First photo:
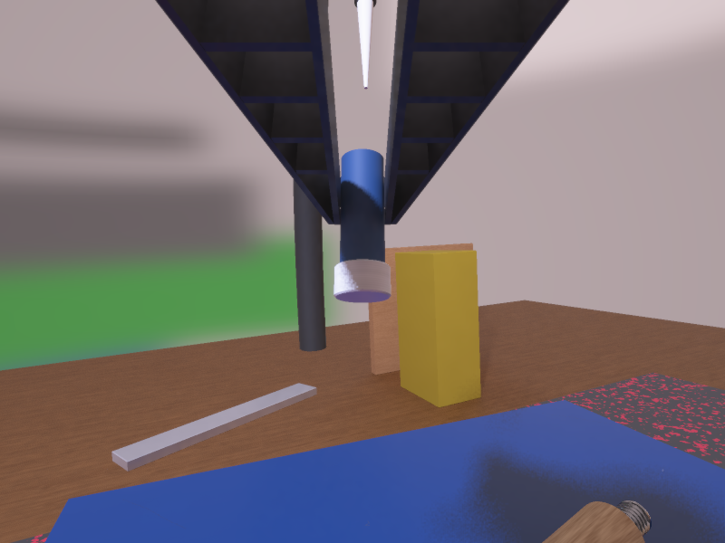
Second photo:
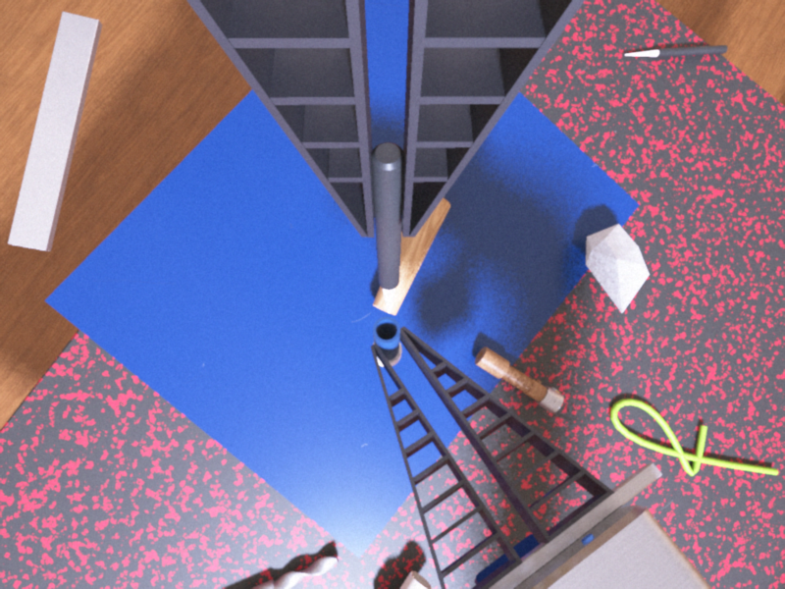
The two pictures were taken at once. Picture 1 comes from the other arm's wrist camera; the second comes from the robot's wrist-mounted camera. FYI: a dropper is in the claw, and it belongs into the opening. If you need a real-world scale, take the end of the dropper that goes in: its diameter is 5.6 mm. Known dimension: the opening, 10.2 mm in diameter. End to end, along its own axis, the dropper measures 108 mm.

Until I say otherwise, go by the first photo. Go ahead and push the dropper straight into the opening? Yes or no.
Yes. It's lined up and straight, so slide it straight in.
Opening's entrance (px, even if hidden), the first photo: (362, 160)
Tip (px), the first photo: (366, 87)
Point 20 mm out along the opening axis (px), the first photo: (362, 104)
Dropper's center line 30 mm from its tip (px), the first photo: (365, 12)
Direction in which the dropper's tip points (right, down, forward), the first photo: [0.01, 0.96, -0.26]
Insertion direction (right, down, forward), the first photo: [0.00, 0.96, -0.27]
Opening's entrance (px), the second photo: (386, 329)
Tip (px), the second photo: (389, 311)
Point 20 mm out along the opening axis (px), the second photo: (386, 316)
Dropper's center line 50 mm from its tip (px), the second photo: (388, 262)
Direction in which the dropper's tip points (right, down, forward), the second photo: [0.00, 0.36, 0.93]
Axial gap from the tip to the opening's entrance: 25.6 mm
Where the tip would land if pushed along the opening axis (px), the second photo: (389, 329)
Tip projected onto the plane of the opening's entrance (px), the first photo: (366, 158)
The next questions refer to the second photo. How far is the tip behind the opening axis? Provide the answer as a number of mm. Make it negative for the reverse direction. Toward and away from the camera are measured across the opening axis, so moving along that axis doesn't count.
0.0
